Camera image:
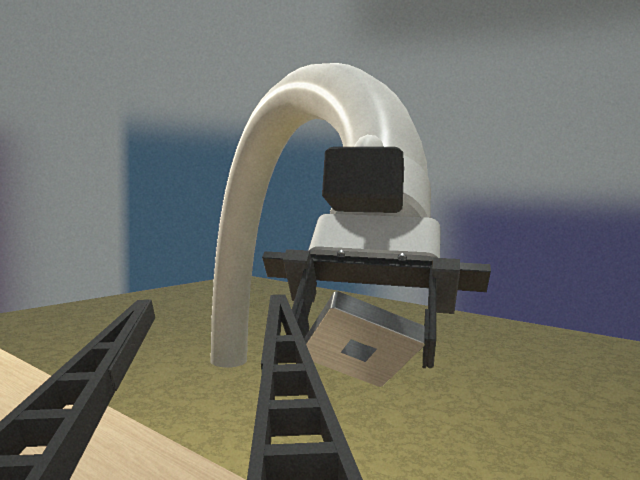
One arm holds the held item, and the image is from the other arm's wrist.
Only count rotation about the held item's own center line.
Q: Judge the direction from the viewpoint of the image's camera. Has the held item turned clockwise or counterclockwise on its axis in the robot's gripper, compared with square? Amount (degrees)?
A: Clockwise, 27°
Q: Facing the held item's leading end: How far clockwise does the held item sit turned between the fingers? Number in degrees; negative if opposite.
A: 27
